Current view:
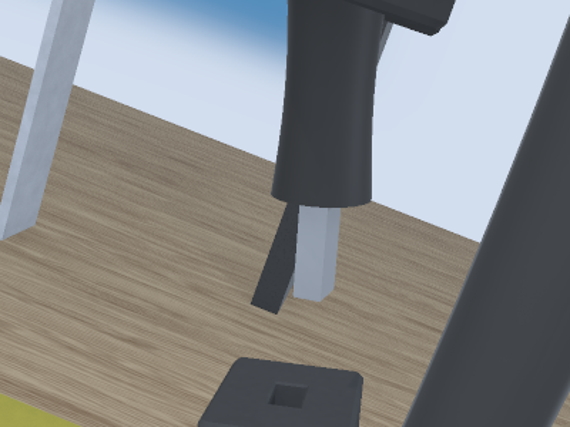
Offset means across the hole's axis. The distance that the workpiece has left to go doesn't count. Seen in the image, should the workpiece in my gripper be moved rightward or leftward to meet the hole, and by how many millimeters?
Leftward, 2 mm
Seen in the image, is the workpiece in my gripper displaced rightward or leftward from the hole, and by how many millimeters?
Rightward, 2 mm
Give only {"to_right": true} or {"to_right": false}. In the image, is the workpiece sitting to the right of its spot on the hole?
{"to_right": true}
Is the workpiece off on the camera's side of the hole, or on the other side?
the other side
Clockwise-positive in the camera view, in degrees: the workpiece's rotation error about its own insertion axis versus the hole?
11°
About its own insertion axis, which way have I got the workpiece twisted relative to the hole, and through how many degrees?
Clockwise, through 11 degrees.
